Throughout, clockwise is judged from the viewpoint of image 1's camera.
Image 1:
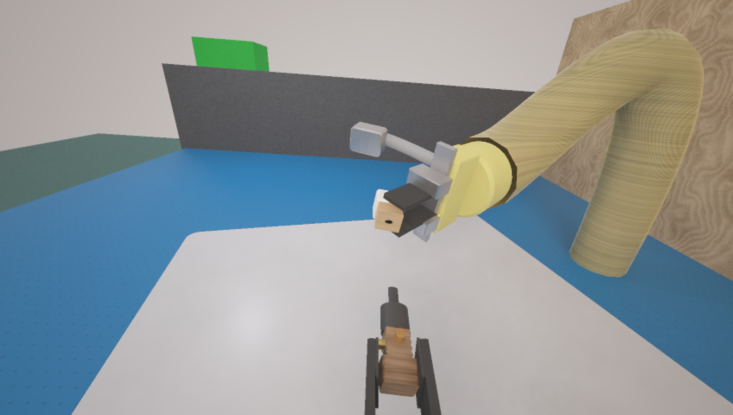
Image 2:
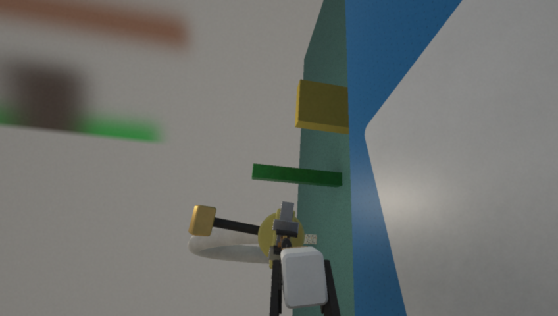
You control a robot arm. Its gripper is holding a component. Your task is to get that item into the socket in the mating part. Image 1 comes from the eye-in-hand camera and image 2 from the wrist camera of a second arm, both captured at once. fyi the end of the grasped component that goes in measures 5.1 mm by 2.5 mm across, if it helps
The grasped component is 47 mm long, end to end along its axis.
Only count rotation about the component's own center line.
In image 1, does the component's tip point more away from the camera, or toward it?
away

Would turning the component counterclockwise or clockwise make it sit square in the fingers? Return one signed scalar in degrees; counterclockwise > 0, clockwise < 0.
12

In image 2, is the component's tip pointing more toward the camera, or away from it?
toward
